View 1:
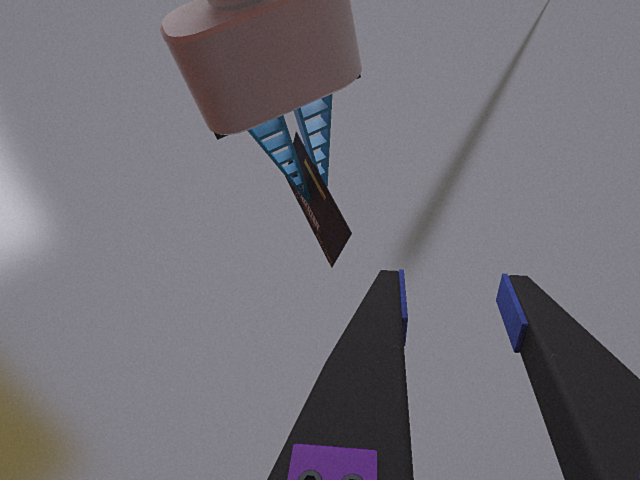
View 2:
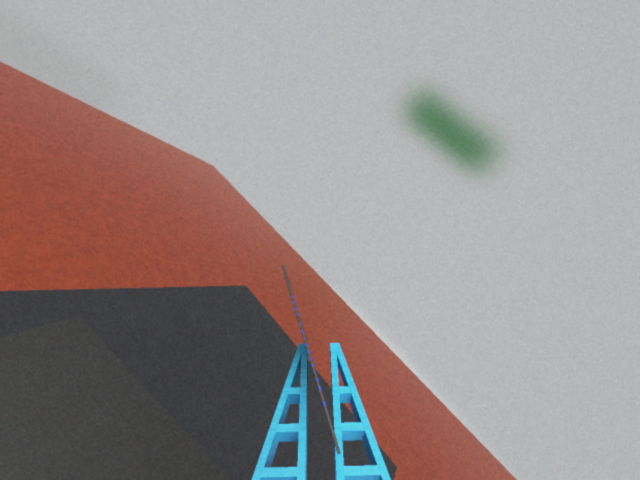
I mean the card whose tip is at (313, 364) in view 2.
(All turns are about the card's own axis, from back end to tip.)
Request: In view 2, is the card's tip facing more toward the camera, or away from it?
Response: Away
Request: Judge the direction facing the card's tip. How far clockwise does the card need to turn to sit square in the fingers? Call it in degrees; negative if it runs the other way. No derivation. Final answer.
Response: -17
